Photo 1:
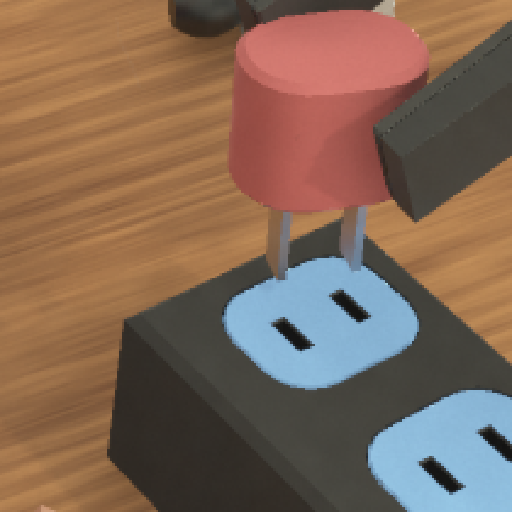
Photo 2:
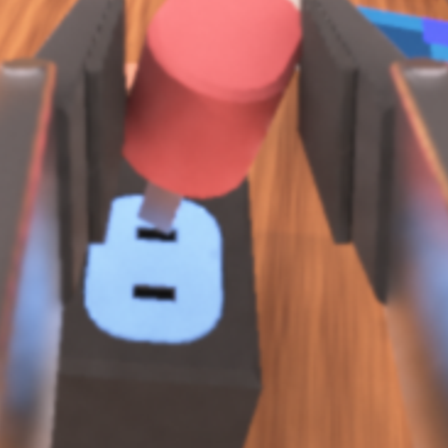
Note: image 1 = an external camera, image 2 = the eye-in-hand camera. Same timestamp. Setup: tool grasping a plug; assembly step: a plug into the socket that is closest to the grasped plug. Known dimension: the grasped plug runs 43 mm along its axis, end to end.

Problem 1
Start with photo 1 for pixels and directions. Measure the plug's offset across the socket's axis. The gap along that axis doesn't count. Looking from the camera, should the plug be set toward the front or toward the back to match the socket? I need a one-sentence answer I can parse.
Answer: It should be set toward the back.

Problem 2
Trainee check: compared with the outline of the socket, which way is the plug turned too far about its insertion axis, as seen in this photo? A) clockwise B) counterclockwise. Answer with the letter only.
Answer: A

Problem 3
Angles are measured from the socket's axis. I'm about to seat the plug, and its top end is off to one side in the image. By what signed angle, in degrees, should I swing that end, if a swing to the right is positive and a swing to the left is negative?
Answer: 4.2°

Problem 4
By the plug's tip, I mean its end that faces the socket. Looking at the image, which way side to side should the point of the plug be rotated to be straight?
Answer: Left

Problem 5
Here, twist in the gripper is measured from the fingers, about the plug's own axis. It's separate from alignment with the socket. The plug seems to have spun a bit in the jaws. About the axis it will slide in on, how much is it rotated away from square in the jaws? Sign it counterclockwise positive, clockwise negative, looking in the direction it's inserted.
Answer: -23.3°

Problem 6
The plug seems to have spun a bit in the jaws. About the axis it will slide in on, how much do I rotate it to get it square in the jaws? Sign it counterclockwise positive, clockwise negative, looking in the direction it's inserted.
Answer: 23.3°

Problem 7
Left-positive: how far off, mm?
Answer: 3.0 mm

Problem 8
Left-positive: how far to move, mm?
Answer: -3.0 mm

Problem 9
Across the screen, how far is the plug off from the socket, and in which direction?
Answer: 3.0 mm to the left

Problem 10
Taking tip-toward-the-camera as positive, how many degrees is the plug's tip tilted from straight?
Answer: 6.0 degrees

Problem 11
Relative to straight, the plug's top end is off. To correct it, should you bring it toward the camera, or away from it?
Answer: toward
